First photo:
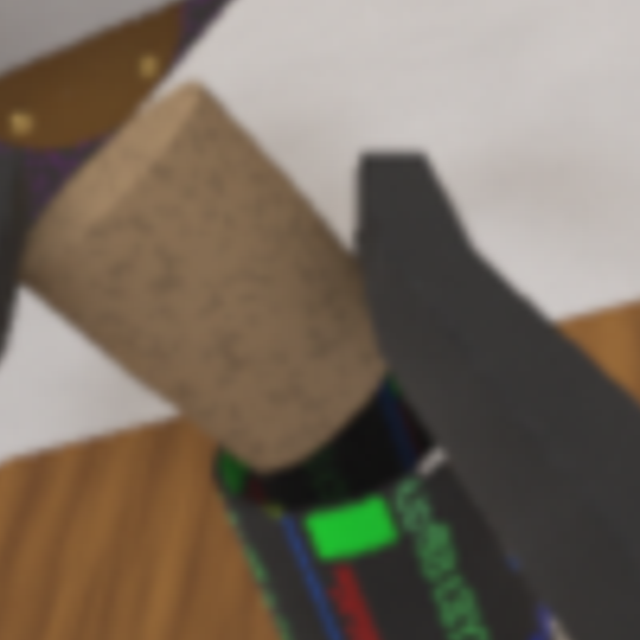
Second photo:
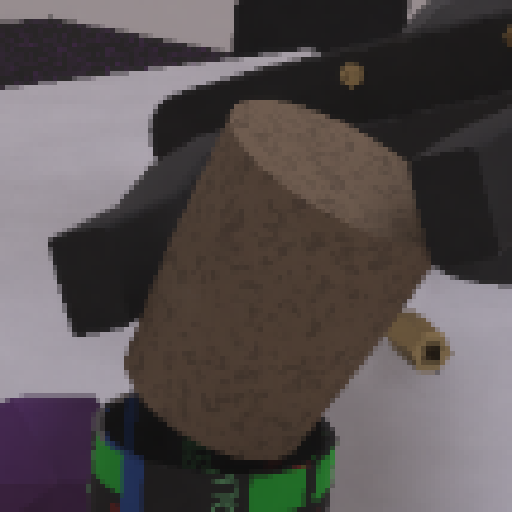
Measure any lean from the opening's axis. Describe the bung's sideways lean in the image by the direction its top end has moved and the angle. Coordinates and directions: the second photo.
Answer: Right, 22°
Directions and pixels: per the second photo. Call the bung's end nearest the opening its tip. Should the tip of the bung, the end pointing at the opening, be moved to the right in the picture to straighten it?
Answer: Yes
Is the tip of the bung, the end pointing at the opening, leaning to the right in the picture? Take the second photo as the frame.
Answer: No
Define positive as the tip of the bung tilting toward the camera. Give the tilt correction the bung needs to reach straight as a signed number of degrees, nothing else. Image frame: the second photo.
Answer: 11
